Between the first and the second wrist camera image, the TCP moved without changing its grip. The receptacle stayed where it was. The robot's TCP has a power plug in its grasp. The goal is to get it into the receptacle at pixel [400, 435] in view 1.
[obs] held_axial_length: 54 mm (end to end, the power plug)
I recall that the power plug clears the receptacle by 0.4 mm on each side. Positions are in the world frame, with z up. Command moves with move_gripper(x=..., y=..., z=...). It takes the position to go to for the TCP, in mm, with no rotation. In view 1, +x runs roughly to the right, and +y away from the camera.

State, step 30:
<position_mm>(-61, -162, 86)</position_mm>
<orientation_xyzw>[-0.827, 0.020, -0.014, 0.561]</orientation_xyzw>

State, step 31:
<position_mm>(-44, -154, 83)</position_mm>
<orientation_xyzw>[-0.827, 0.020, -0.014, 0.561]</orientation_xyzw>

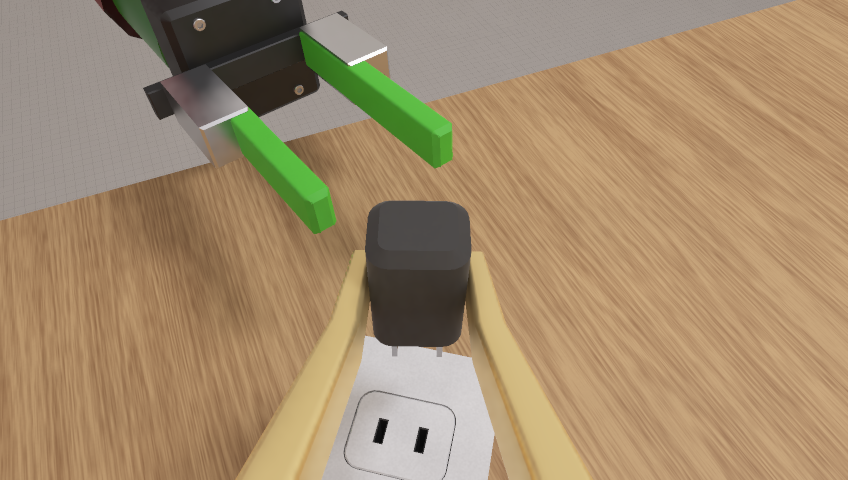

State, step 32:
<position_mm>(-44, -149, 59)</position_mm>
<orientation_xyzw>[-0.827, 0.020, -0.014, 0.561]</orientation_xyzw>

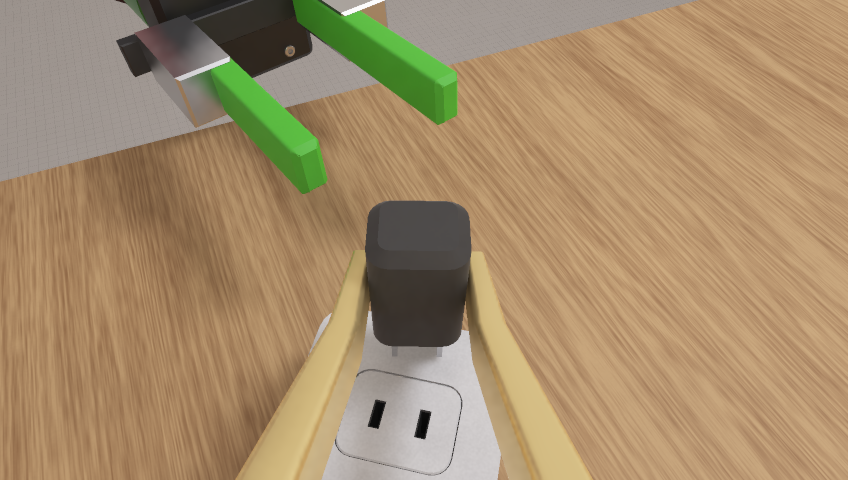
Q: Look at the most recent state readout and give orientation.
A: [-0.827, 0.020, -0.014, 0.561]
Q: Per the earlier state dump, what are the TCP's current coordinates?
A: (-44, -149, 59)
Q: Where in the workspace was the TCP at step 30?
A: (-61, -162, 86)
